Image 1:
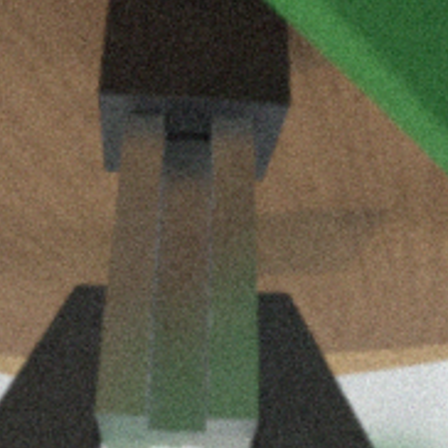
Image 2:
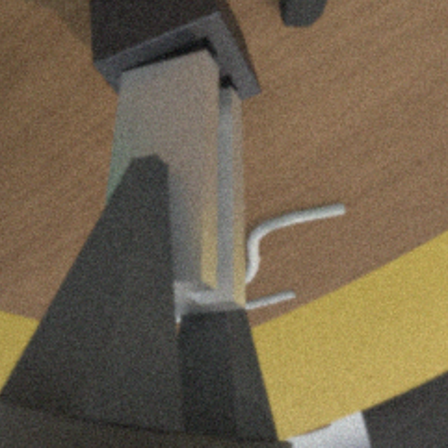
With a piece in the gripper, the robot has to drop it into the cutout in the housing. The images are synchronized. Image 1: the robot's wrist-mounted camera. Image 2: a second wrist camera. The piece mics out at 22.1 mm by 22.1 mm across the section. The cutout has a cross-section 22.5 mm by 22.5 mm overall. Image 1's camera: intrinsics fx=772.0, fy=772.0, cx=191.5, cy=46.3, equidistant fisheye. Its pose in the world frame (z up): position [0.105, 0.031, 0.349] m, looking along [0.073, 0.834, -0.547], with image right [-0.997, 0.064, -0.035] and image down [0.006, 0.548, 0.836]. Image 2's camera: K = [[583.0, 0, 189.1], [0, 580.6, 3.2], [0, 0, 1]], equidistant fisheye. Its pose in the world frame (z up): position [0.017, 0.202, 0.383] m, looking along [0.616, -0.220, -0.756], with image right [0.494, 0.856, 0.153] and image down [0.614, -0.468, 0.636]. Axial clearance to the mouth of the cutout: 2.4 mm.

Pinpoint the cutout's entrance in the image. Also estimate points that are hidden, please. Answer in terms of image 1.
[188, 142]

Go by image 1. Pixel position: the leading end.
[188, 154]

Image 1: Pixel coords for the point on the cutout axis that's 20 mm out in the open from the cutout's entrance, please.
[184, 244]

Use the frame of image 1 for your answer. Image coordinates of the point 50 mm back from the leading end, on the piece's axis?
[177, 417]

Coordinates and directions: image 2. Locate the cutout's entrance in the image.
[182, 80]

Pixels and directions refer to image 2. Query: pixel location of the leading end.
[183, 87]

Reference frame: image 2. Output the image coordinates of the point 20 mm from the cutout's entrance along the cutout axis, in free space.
[194, 144]

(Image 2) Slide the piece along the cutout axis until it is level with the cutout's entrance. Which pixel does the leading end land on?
[181, 80]

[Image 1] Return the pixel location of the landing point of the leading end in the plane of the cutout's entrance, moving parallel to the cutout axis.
[188, 142]

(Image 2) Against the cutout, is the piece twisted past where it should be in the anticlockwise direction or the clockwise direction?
anticlockwise

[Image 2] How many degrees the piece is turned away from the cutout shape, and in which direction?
2.8° counterclockwise

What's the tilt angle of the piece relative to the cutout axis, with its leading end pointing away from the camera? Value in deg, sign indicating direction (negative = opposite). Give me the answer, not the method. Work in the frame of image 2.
-3.8

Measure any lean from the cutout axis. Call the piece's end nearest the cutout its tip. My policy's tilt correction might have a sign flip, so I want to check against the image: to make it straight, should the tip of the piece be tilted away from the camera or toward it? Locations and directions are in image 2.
The tip should be tilted away from the camera.

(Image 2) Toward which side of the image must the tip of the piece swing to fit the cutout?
Left

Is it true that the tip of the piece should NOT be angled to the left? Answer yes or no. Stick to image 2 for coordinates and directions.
no
